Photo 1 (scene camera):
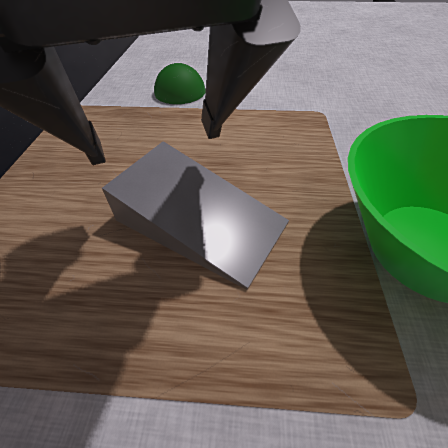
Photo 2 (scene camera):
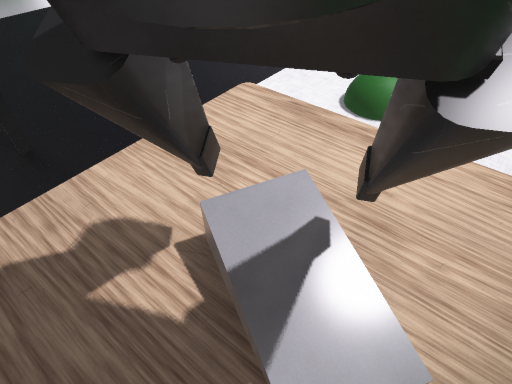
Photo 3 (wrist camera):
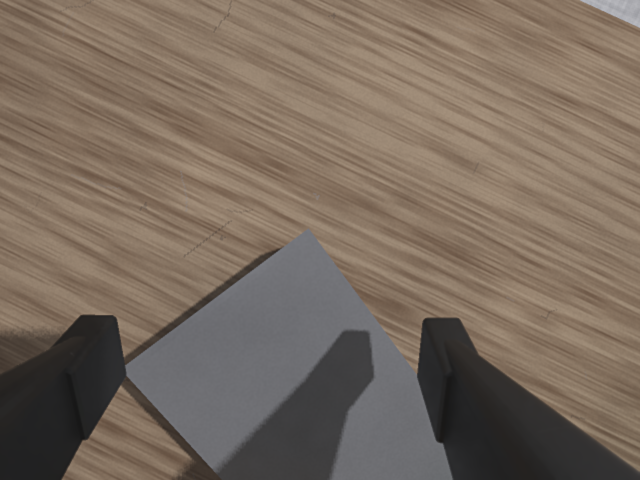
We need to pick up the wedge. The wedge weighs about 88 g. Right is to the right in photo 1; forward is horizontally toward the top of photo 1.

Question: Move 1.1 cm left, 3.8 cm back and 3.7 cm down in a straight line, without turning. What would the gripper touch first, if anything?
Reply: The wedge
